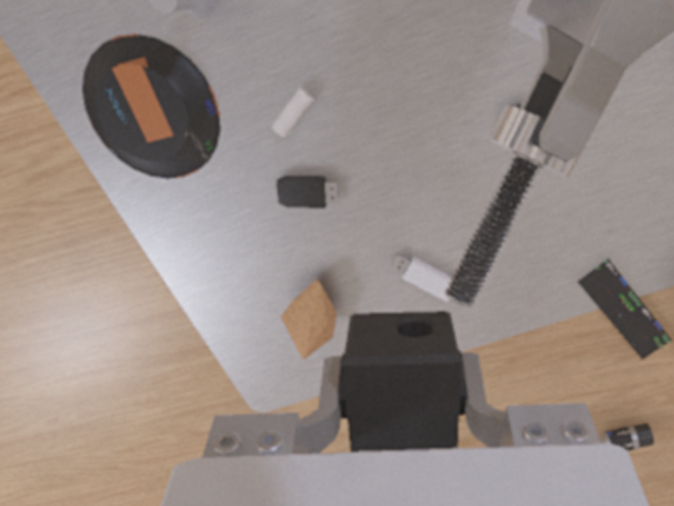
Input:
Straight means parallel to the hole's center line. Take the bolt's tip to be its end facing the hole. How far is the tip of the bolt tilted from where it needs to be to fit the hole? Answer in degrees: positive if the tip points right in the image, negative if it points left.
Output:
-25°

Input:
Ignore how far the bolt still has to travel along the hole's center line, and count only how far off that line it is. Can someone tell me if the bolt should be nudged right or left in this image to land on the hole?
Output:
It should be nudged left.

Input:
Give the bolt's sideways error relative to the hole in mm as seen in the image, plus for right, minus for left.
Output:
+10.3 mm

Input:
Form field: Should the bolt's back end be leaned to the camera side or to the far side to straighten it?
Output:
The back end should be leaned 8° to the camera side.

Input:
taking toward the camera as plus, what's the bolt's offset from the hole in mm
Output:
-2.3 mm

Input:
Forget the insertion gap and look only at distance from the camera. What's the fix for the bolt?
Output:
Move it toward the camera.
